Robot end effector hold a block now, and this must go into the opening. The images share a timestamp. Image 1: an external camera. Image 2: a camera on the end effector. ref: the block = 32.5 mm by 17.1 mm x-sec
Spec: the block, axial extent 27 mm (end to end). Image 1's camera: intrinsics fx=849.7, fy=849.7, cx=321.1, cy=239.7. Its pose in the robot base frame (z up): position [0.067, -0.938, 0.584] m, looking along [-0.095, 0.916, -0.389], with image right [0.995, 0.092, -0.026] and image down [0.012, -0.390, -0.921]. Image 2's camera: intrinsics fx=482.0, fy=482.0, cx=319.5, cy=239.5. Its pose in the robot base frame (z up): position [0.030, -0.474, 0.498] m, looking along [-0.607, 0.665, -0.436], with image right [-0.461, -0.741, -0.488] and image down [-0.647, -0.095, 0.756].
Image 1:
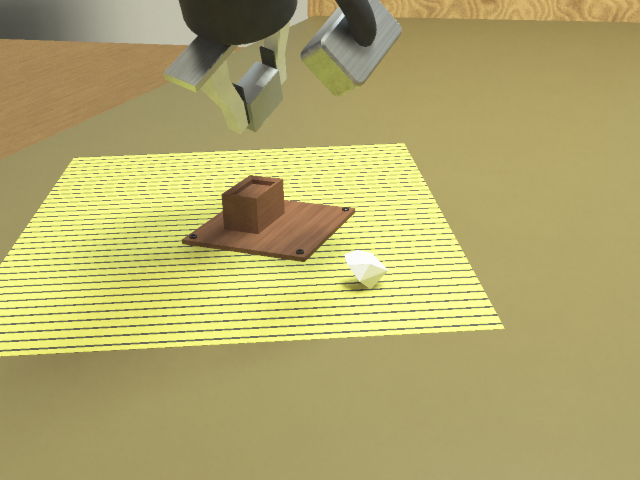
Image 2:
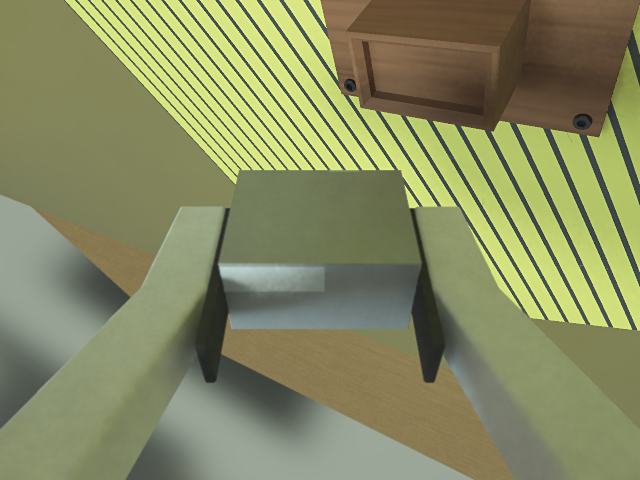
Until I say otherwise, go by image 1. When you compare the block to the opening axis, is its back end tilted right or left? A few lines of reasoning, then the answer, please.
Leading end at [258, 111]
20 mm back along its center line: [254, 89]
If it were straight, that would be at [256, 80]
The difference has a component of 2.9 px left
At about 1.58 px/mm, that's 2.9 / 1.58 = 1.8 mm
Its back end leans asin(1.8 / 20) = 5° that way, so its leading end points right
Answer: left
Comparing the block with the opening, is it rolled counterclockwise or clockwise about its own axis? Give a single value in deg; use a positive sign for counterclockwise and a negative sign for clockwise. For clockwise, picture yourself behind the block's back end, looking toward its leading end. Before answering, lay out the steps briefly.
Across its leading end, its midline runs from [247, 106] to [269, 115]
Matched to the opening, that would run from [246, 108] to [270, 114]
So it's rolled about 10° clockwise
Answer: -10
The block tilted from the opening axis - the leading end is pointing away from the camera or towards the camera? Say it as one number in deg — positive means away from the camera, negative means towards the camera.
+33
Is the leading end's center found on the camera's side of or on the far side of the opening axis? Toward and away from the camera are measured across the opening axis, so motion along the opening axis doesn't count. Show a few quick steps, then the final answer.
Image 1: leading end at [258, 111], opening at [252, 185]
Image 2: leading end at [319, 203], opening at [419, 82]
Let g be the gap along the axis, d the offset away from image 1's camera, and s the offset to the right in image 1
s ≈ 6.6 mm
In image 1 it looks 47.9 mm out along the axis: 0.95 g + 0.33 d = 47.9
In image 2 it looks -3.8 mm across the axis (right is positive): -0.53 d - 0.85 s = -3.8
Solving: g = 51.6 mm, d = -3.4 mm
Answer: camera's side
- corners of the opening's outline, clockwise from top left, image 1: [228, 192], [251, 176], [276, 179], [253, 195]
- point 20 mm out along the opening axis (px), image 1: [251, 157]
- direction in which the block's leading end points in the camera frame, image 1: [0.06, 0.55, 0.83]
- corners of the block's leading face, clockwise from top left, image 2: [238, 169], [401, 169], [392, 233], [247, 233]
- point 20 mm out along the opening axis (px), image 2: [387, 131]
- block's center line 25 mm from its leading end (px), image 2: [319, 292]
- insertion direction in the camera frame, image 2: [0.49, -0.76, 0.44]
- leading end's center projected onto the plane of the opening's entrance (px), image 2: [417, 58]
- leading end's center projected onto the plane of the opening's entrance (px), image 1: [262, 187]
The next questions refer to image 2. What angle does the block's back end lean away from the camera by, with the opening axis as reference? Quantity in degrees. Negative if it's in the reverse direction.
-27
